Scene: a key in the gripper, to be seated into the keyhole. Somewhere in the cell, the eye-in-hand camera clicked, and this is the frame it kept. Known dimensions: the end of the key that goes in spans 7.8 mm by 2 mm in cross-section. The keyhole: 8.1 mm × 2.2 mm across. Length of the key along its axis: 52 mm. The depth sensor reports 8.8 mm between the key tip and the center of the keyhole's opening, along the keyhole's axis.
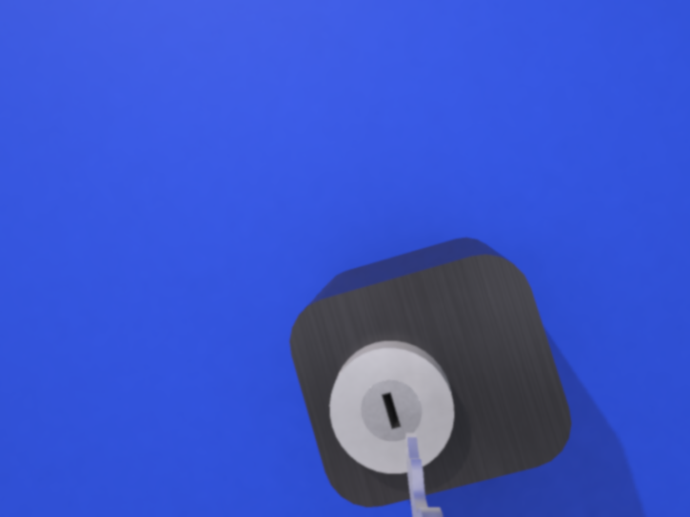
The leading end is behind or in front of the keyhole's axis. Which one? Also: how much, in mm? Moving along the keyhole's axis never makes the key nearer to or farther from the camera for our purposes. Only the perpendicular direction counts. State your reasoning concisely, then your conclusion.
Leading end at [410, 437], keyhole at [391, 410]
Gap along the axis ≈ 8.8 mm
Pushed straight in, it lands at [410, 419]
Its miss has a component of 7.5 px away from the viewer
Scale that way ≈ 4.48 px/mm
Offset = 7.5 / 4.48 = 1.7 mm
Final answer: 1.7 mm behind

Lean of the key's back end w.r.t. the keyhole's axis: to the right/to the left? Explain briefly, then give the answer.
Leading end at [410, 437]
10 mm back along its center line: [415, 473]
If it were straight, that would be at [410, 461]
The difference has a component of 5.5 px to the right
At about 5.3 px/mm, that's 5.5 / 5.3 = 1.0 mm
Its back end leans asin(1.0 / 10) = 6° that way, so its leading end points to the left
Final answer: Right

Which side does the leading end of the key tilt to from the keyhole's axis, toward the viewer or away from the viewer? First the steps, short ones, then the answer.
Leading end at [410, 437]
10 mm back along its center line: [415, 473]
If it were straight, that would be at [410, 461]
The difference has a component of 11.2 px away from the viewer
At about 5.32 px/mm, that's 11.2 / 5.32 = 2.1 mm
Its back end leans asin(2.1 / 10) = 12° that way, so its leading end points toward the viewer
Final answer: Toward

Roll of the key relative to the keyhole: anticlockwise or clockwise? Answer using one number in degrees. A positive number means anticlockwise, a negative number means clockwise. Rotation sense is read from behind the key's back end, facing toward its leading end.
-17

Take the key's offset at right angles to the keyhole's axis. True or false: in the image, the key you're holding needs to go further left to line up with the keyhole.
True

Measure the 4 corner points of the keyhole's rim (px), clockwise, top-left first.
[381, 394], [390, 391], [401, 426], [391, 429]

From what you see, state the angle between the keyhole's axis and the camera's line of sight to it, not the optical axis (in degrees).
22

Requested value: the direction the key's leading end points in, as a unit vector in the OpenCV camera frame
[0.00, -0.19, 0.98]

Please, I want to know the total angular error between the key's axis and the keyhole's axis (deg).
14
